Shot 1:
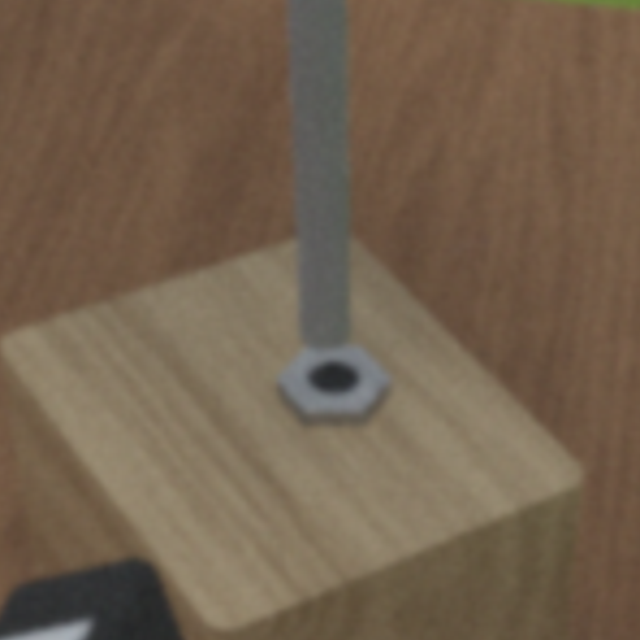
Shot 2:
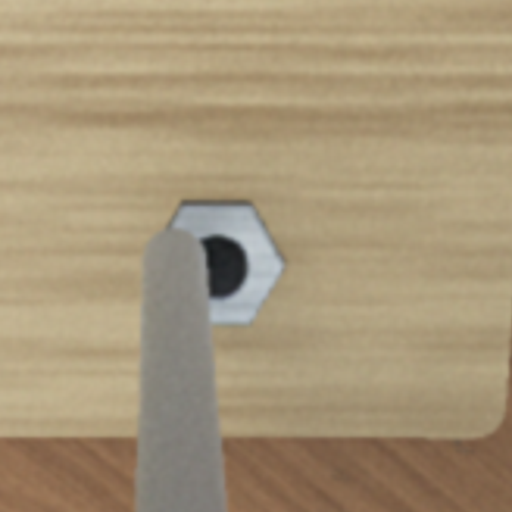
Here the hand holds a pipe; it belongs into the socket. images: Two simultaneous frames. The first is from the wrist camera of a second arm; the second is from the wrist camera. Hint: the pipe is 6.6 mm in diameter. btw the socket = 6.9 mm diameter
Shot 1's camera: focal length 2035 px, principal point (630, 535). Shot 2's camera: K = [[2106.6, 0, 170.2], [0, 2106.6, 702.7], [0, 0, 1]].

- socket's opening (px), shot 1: (333, 376)
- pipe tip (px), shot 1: (325, 334)
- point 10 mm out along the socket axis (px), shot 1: (332, 315)
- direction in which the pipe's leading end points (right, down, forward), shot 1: [-0.08, 0.72, 0.69]
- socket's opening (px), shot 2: (216, 268)
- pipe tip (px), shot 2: (174, 259)
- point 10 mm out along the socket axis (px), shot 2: (218, 291)
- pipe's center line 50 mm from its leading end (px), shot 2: (178, 406)
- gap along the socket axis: 11.7 mm
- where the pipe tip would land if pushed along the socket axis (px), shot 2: (173, 233)
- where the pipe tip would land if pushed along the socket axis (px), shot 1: (327, 405)

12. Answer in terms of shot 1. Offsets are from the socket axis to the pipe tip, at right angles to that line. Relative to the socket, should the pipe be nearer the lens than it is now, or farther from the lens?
Farther

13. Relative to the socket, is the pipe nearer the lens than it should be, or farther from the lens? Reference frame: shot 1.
Nearer
